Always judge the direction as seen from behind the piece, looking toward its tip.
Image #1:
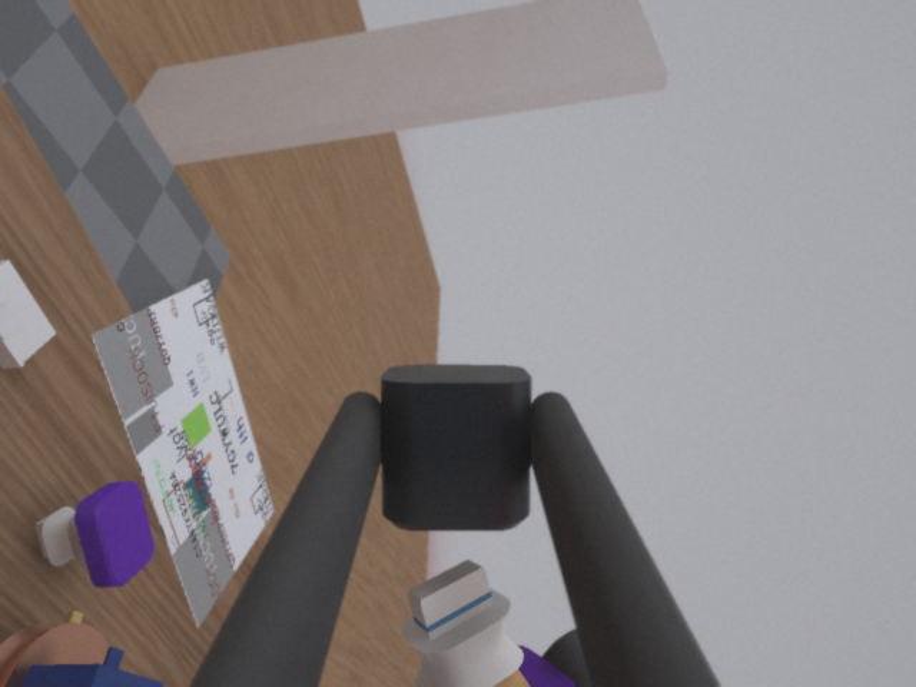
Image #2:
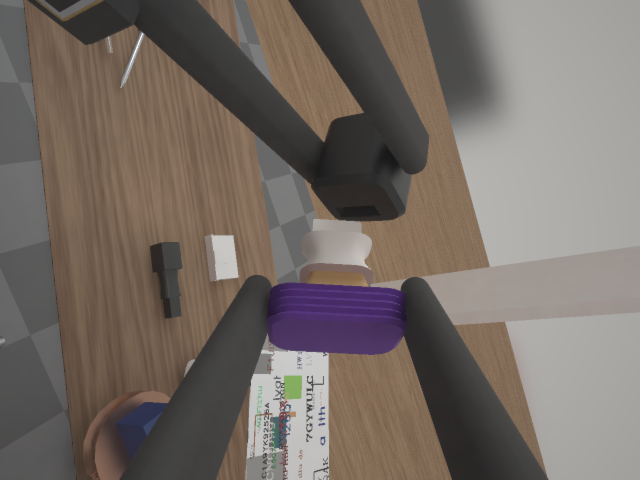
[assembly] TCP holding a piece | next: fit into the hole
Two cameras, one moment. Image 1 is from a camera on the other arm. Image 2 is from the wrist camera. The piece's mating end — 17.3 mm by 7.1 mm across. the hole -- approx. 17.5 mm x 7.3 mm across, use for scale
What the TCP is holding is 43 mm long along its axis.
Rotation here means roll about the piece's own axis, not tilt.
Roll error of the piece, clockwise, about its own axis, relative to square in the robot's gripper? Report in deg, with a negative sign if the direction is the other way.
+5
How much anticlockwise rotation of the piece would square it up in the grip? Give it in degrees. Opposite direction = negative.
+5
